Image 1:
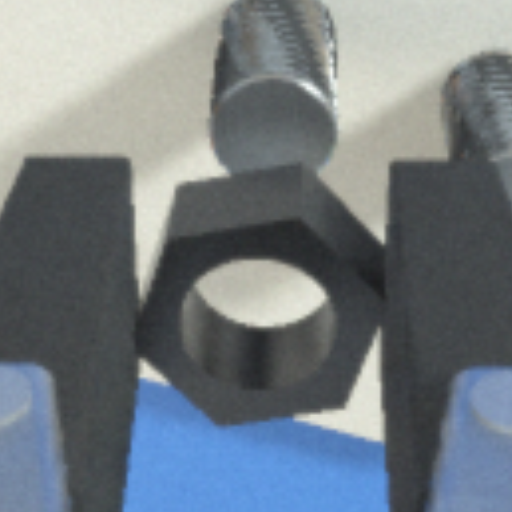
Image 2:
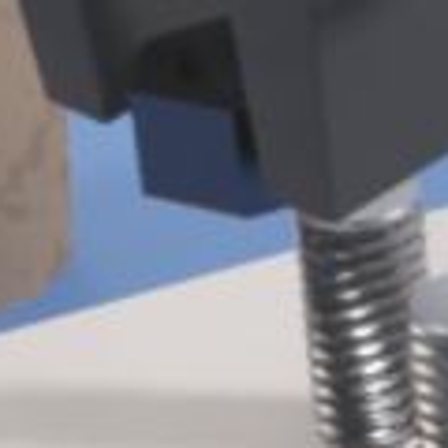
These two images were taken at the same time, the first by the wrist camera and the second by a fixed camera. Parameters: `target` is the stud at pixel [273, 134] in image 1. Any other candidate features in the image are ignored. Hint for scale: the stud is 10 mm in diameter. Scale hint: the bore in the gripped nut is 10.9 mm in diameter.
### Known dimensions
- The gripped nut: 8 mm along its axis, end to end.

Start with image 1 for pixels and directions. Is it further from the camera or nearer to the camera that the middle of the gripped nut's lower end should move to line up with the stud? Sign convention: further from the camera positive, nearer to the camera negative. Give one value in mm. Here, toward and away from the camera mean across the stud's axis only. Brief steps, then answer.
Image 1: leading end at [263, 264], stud at [273, 134]
Image 2: leading end at [260, 166], stud at [356, 193]
Let g be the gap along the axis, d the offset away from image 1's camera, and s the offset to the right in image 1
s ≈ -0.3 mm
In image 1 it looks 9.7 mm out along the axis: 0.44 g + 0.9 d = 9.7
In image 2 it looks 2.6 mm out along the axis: 0.9 g - 0.27 d - 0.35 s = 2.6
Solving: g = 5.2 mm, d = 8.2 mm
Answer: -8.2
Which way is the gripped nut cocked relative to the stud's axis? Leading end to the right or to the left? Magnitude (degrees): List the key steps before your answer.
Leading end at [263, 264]
10 mm back along its center line: [256, 338]
If it were straight, that would be at [260, 338]
The difference has a component of 3.5 px to the left
At about 14.59 px/mm, that's 3.5 / 14.59 = 0.2 mm
Its rear end leans asin(0.2 / 10) = 1° that way, so its leading end points to the right
Answer: Right, 1°
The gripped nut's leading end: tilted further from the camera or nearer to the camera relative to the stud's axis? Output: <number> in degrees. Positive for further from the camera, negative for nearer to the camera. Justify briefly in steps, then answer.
If it were straight, the gripped nut would be seen about 31° from end-on
It's seen about 31° from end-on
Its rear end leans 31 - 31 = 0°
Answer: 0
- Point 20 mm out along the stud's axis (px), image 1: [267, 271]
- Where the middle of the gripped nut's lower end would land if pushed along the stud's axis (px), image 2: [267, 231]
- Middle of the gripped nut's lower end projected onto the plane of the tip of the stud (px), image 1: [265, 230]
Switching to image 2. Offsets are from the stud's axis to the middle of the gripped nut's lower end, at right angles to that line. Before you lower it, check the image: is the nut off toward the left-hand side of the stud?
Yes
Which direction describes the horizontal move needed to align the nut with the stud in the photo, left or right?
Right
